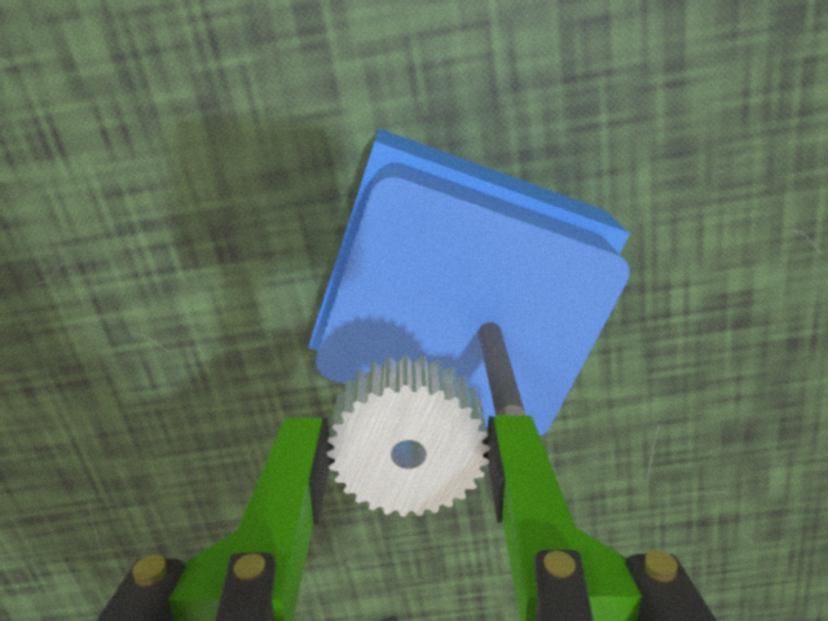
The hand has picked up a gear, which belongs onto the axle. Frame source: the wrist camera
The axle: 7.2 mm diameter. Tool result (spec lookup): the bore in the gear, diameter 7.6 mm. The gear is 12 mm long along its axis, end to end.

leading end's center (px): [408, 420]
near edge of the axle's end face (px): [510, 405]
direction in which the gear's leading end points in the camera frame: [-0.01, -0.43, 0.90]
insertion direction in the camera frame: [0.00, -0.41, 0.91]
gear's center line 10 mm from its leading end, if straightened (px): [408, 447]
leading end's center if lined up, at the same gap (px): [516, 438]
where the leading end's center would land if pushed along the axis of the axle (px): [408, 399]
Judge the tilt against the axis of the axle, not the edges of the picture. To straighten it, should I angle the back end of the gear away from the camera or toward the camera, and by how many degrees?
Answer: Toward the camera, 2 degrees
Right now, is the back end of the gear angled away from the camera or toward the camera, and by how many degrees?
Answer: Away from the camera, 2 degrees
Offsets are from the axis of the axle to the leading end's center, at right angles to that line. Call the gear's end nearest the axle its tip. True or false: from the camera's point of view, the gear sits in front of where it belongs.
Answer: True
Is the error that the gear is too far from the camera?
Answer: No
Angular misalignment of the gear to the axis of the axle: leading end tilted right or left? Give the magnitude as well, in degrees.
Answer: 0°
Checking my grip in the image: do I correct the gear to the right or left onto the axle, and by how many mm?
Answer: Right, 24.1 mm
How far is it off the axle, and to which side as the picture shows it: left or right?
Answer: 24.1 mm to the left
